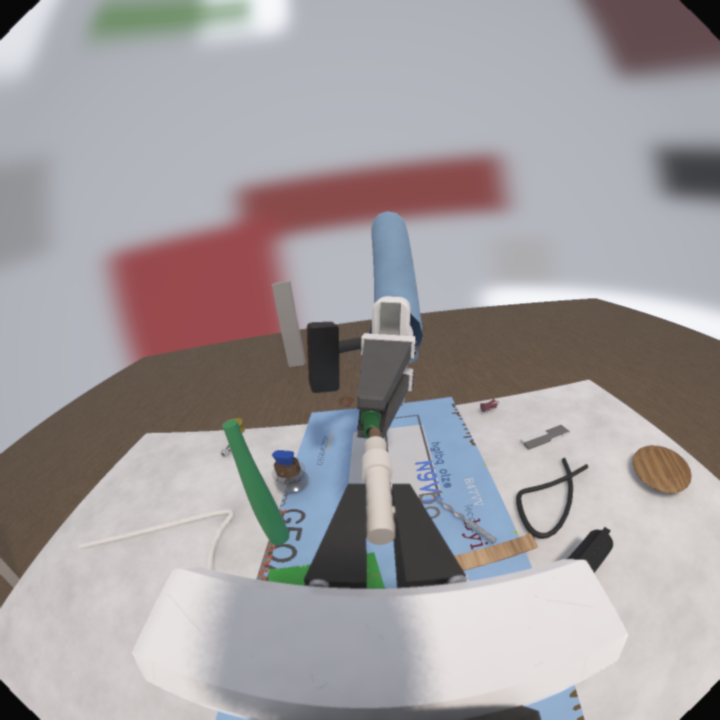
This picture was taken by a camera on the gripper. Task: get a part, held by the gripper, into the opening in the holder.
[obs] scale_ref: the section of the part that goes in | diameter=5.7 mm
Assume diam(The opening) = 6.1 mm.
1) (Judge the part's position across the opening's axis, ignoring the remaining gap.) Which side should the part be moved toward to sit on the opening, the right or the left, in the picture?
left
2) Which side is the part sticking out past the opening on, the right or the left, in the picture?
right
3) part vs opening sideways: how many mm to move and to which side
1.7 mm, left
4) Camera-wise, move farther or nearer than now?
Farther
